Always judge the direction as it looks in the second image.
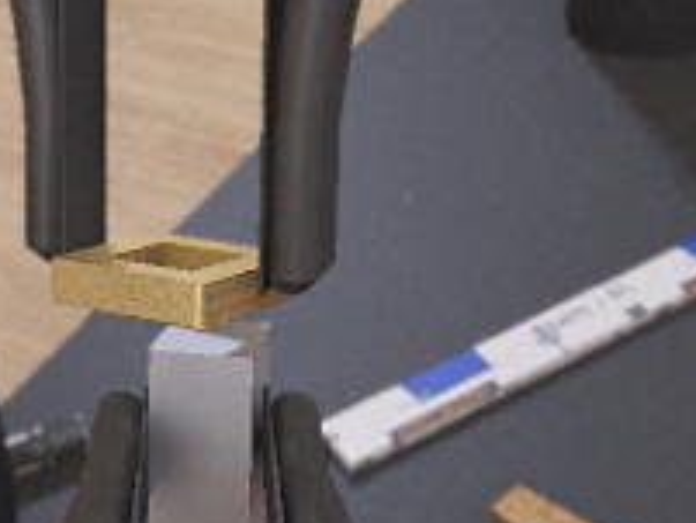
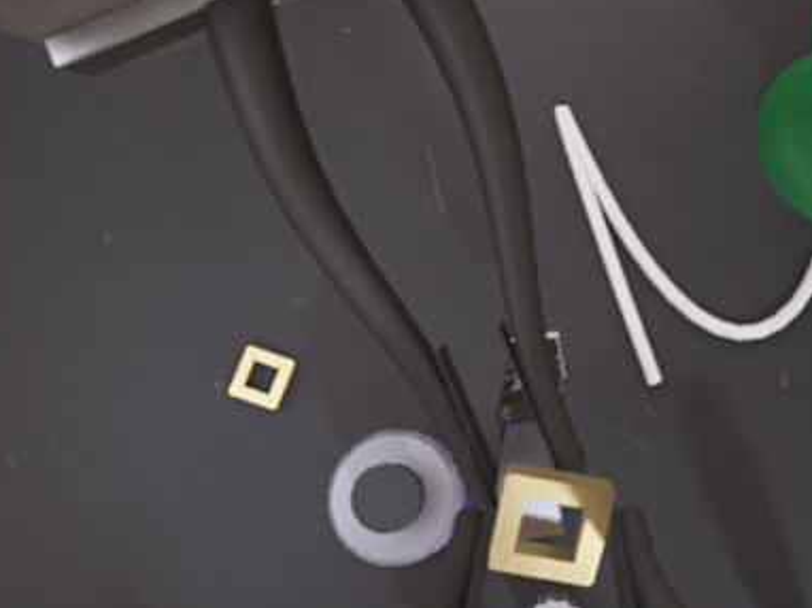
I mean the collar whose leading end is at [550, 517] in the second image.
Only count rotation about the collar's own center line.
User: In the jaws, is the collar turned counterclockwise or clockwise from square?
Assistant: clockwise
